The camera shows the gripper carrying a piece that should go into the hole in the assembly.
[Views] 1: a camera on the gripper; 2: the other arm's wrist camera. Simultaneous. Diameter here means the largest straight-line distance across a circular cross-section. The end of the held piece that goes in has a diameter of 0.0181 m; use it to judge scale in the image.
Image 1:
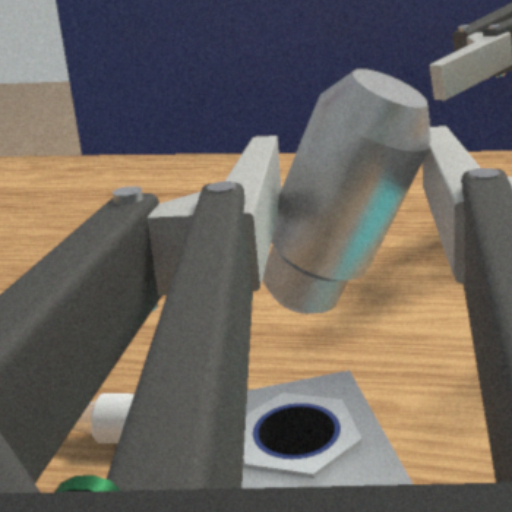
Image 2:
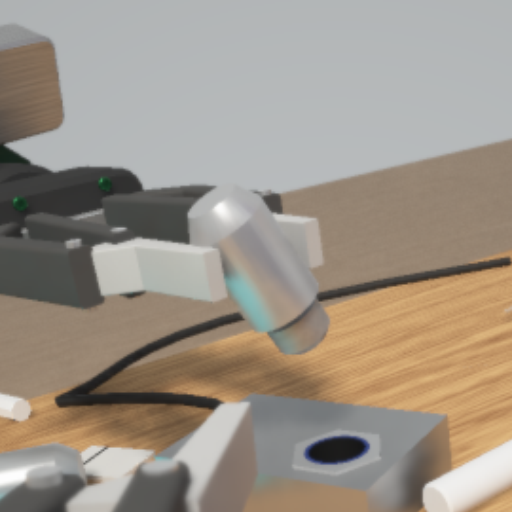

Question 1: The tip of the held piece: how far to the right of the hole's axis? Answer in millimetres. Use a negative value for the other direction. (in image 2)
-3.7
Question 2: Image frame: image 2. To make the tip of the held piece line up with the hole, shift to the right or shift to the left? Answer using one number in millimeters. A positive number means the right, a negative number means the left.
3.7
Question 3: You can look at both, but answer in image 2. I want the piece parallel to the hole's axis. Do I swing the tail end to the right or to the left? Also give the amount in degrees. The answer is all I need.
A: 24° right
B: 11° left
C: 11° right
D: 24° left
A
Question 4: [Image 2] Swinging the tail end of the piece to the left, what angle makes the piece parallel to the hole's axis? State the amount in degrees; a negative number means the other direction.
-24
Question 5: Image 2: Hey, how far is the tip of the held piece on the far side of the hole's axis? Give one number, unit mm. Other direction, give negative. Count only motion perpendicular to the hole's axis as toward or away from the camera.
0.3
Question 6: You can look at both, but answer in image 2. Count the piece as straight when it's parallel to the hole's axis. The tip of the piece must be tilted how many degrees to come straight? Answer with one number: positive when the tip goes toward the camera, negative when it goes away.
+11°
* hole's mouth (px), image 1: (296, 429)
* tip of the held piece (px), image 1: (295, 294)
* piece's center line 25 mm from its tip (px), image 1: (338, 202)
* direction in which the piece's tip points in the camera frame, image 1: [-0.35, 0.84, 0.42]
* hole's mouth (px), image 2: (336, 449)
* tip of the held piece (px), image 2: (309, 340)
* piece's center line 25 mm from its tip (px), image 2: (264, 276)
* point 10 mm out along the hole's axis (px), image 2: (332, 421)
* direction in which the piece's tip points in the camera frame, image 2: [0.50, 0.68, 0.53]
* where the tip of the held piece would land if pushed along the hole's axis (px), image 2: (325, 450)
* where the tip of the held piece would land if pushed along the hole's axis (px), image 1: (307, 436)
